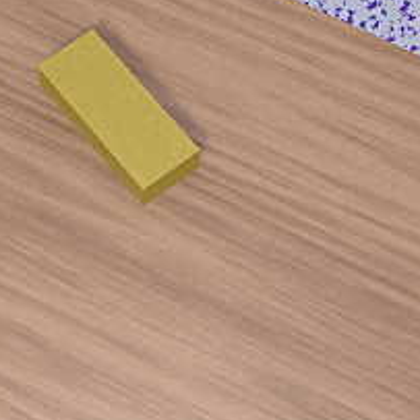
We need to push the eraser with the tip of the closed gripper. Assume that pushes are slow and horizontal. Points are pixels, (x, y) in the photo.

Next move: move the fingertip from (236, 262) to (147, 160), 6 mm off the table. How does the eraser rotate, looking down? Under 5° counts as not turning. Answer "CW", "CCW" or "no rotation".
no rotation
